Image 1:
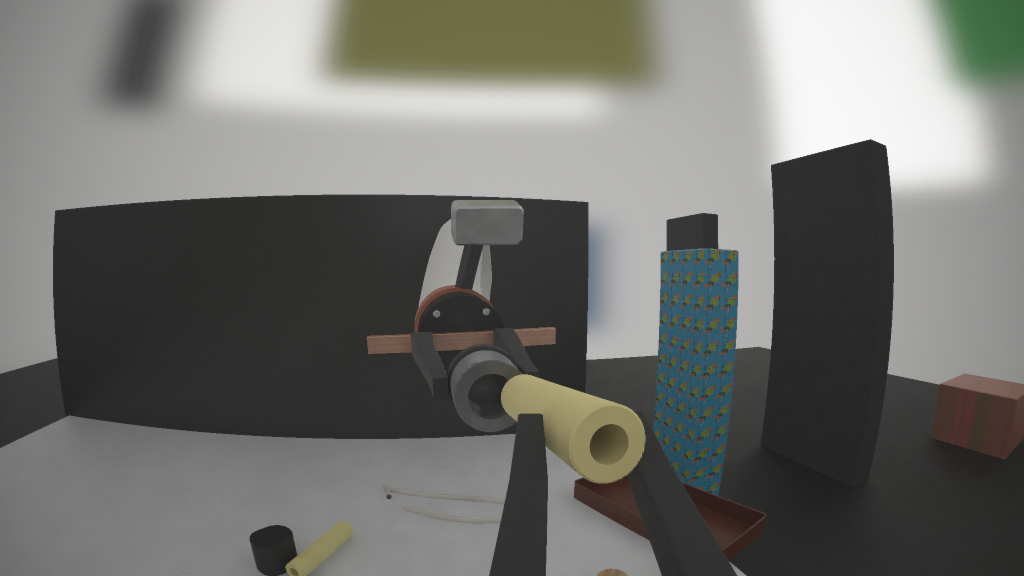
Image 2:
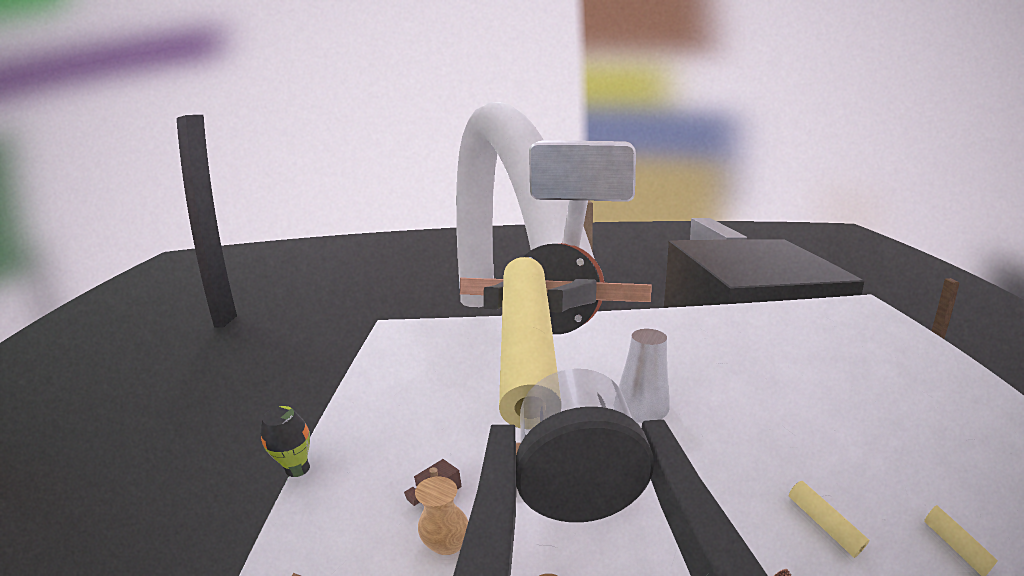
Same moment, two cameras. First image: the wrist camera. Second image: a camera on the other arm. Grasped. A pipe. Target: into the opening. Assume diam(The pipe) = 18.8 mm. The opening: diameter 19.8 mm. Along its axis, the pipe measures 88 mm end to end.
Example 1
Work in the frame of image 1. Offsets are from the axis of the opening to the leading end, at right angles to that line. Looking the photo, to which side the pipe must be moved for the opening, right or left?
Left

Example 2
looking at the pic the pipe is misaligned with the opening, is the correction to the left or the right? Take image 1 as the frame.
to the left

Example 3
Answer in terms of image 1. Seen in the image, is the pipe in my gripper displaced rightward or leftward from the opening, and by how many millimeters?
Rightward, 12.5 mm

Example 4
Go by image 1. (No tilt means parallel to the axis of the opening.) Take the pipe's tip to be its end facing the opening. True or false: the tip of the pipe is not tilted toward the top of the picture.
True

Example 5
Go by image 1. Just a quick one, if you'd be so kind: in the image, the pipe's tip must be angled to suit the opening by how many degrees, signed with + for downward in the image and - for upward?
-10°

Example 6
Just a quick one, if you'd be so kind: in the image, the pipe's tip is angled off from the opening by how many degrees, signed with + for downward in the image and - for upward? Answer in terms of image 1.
+10°
